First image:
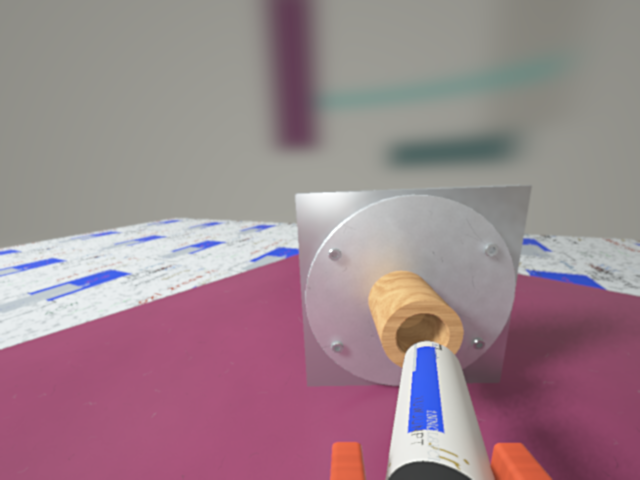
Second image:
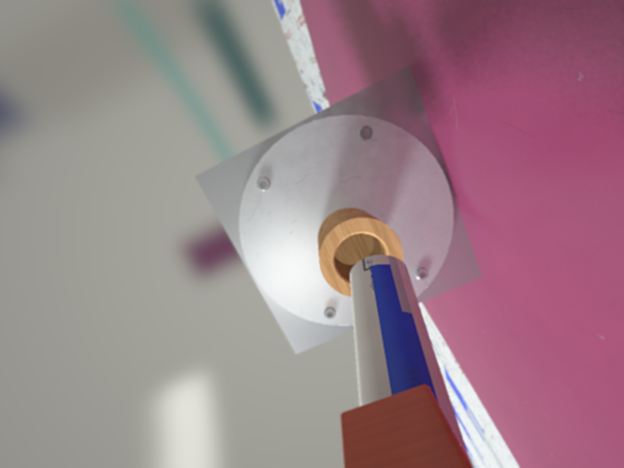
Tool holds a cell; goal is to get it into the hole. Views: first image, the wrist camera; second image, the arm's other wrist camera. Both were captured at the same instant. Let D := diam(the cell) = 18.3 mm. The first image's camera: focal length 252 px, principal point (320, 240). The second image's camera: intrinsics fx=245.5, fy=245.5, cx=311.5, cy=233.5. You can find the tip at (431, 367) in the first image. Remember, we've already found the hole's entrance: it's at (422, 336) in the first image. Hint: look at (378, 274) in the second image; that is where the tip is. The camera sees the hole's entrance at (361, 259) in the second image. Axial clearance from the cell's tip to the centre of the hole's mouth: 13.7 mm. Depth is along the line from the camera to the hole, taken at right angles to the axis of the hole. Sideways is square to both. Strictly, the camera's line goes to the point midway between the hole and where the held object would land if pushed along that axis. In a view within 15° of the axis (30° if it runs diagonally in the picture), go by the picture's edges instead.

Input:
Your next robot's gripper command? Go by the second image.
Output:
Tilt the cell's back end 3.6 degrees to the right and 25.1 degrees toward the top of the picture, pivoting on its tip. Shift the cell 3.0 mm to the left. Then guide it straight in.
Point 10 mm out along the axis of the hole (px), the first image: (432, 354)
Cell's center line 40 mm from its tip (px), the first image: (438, 462)
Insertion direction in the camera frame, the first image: [0.02, -0.24, 0.97]
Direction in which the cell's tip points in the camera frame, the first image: [0.38, 0.00, 0.93]
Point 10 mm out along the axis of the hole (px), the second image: (366, 268)
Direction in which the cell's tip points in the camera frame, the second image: [0.06, -0.62, 0.79]
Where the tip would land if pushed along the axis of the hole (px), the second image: (368, 260)
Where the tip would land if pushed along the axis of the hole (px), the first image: (417, 342)

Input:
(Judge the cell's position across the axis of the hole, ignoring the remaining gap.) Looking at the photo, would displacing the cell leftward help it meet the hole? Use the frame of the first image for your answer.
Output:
No
